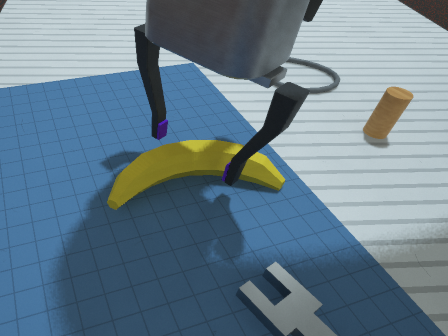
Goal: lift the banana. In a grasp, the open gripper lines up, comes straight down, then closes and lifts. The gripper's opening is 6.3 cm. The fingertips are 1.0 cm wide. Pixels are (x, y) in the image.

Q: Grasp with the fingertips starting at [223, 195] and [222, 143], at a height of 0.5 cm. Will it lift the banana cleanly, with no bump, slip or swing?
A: Yes
